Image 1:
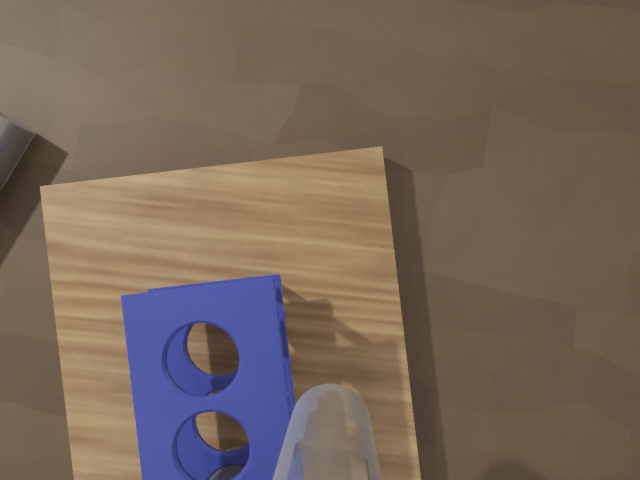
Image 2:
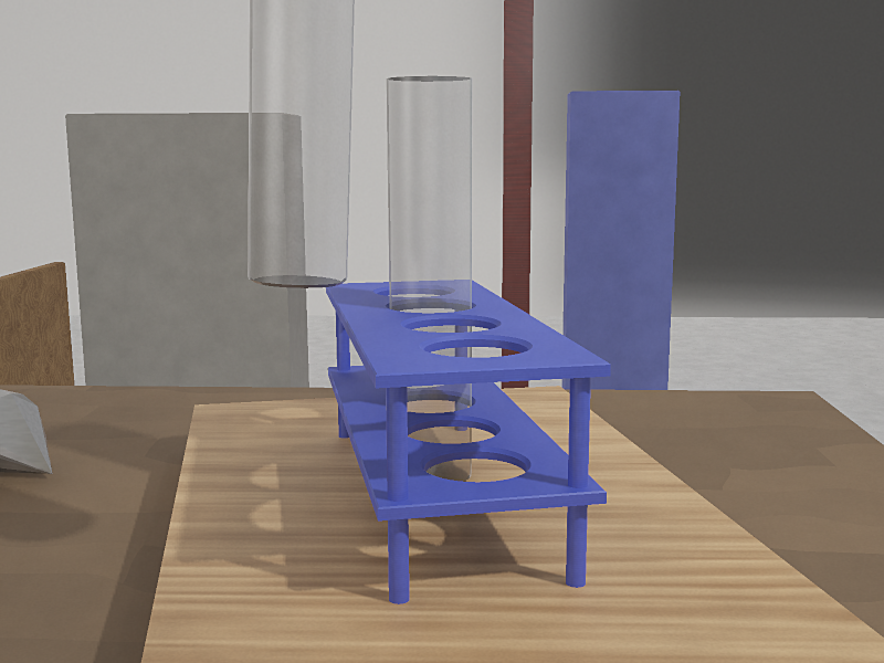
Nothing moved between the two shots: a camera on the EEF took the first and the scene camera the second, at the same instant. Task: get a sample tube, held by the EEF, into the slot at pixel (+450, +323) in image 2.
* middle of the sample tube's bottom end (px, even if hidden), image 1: [330, 422]
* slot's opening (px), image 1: [212, 449]
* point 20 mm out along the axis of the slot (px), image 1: [200, 472]
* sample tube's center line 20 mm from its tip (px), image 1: [329, 443]
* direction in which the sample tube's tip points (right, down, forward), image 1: [0.05, 0.00, 1.00]
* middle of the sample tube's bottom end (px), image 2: [297, 281]
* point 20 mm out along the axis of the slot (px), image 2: [450, 254]
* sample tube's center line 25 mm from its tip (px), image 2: [299, 187]
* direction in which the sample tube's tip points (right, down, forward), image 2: [-0.04, 0.98, 0.19]
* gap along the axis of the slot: 14.8 mm
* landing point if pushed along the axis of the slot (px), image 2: [299, 335]
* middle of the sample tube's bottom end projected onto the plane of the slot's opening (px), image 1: [329, 409]
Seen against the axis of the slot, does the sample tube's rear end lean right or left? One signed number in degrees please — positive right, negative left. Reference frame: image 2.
+3
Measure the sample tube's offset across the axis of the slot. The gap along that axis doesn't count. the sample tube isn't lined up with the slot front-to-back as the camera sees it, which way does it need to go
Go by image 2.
back, away from the camera
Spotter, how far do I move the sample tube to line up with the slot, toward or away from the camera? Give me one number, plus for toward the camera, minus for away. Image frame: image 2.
-15.1 mm
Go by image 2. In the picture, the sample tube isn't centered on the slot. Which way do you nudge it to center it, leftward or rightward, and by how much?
Rightward, 42.4 mm
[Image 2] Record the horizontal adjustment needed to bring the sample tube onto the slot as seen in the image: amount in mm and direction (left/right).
42.4 mm right
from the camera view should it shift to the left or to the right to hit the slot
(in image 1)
to the left
